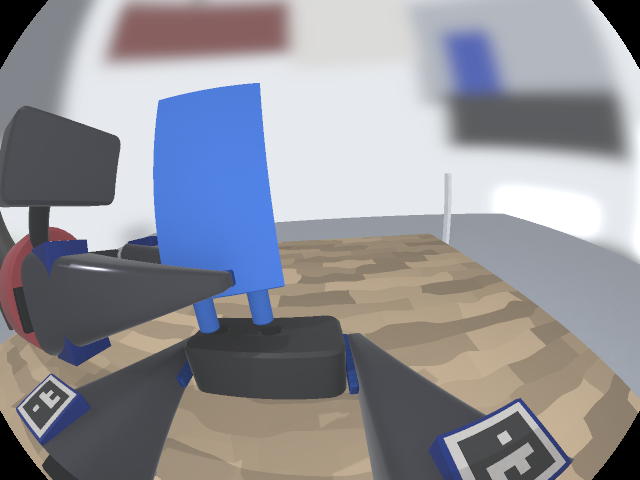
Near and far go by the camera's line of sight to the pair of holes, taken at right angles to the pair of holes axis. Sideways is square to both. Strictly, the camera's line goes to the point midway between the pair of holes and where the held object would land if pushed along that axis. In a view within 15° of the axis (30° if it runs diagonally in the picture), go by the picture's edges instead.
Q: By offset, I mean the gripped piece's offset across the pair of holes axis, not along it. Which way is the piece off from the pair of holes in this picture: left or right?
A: left
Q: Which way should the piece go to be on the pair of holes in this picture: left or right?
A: right
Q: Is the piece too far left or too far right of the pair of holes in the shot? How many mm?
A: Left, 2.0 mm
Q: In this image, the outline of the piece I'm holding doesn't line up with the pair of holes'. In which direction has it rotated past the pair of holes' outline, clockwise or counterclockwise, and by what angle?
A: Counterclockwise, 14°.
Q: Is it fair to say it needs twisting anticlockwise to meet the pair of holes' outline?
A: No
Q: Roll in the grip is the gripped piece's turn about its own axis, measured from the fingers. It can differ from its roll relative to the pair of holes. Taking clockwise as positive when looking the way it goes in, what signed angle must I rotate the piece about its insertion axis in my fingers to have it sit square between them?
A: 14°
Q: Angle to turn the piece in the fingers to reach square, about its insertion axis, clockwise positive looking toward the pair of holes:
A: +14°
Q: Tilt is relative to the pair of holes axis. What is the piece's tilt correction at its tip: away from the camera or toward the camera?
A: The tip needs 3° away from the camera.
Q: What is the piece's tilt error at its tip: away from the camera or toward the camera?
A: The tip is off by 3° toward the camera.
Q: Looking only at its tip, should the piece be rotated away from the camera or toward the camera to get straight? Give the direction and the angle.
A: Away from the camera, 3°
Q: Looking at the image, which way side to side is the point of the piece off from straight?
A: Right
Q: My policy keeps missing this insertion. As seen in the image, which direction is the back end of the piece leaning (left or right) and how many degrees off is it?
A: Left, 4 degrees
